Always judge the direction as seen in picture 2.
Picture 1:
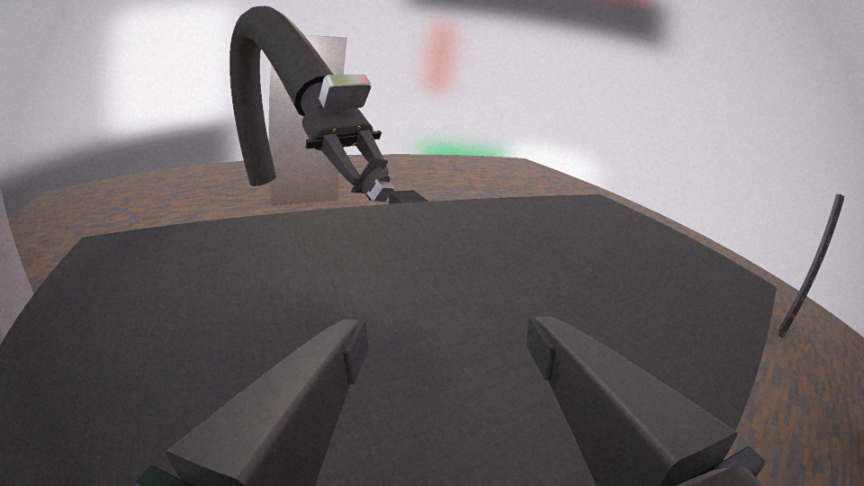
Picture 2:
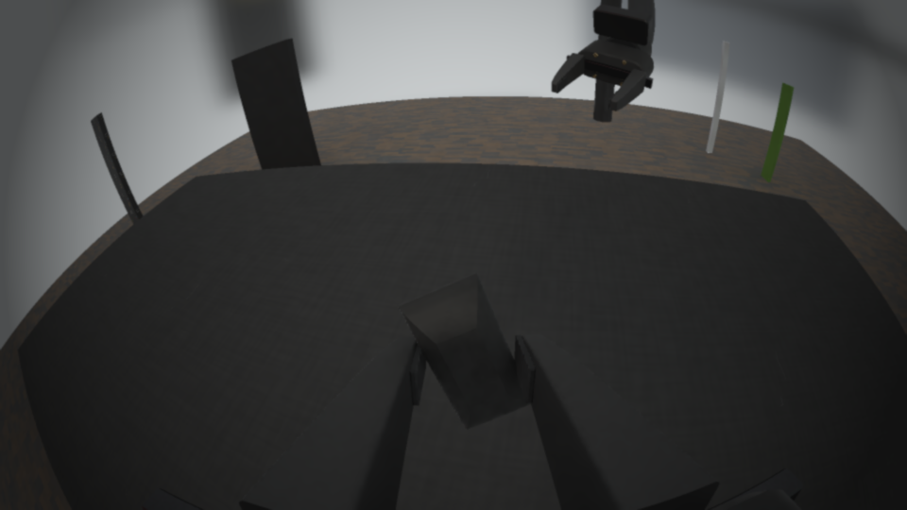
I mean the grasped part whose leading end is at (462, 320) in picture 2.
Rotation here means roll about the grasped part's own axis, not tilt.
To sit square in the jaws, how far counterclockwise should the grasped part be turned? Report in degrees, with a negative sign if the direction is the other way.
-22
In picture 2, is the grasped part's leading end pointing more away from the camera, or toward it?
Away
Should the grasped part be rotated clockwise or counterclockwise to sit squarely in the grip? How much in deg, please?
22° clockwise
